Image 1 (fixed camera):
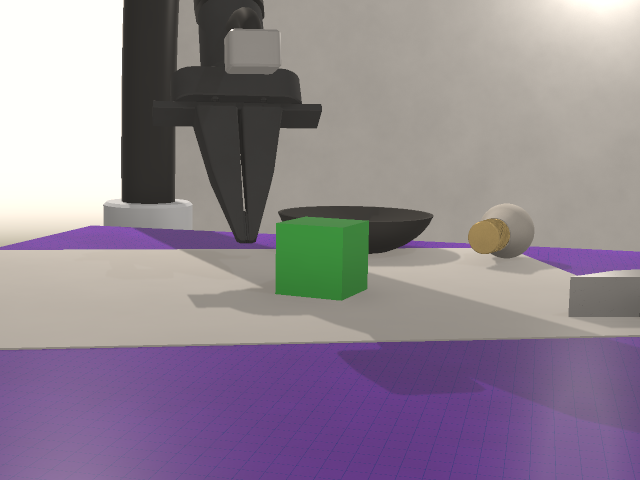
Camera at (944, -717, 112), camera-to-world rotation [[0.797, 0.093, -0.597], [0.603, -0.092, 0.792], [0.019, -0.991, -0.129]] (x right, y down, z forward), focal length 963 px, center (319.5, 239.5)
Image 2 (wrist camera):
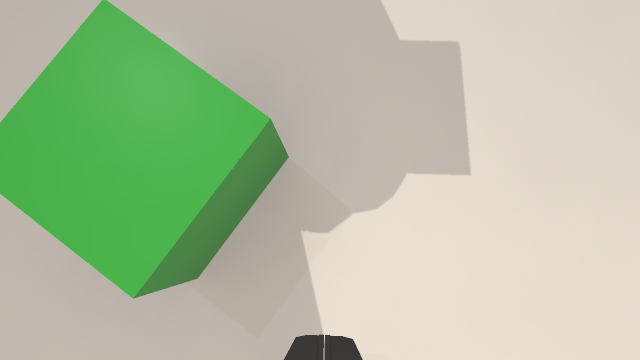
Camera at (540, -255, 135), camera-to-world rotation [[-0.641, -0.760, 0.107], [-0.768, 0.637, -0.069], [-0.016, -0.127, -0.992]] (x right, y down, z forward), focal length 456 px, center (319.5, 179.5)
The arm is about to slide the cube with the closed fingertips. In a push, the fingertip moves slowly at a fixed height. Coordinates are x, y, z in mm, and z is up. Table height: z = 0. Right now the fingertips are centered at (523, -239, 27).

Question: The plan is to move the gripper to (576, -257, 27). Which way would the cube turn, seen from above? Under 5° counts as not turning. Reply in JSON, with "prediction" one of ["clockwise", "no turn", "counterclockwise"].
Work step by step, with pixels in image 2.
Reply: The push goes from (324, 341) to (239, 120).
In image 2, it goes mostly up.
The center of mass is at (158, 160). Projected to the push's height, it's at (151, 157).
The push's line passes right of the center of mass.
Pushing up, right of the center of mass, turns it counterclockwise.
Answer: {"prediction": "counterclockwise"}

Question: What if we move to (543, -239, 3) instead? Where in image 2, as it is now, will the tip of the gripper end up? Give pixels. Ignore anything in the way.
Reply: (279, 266)
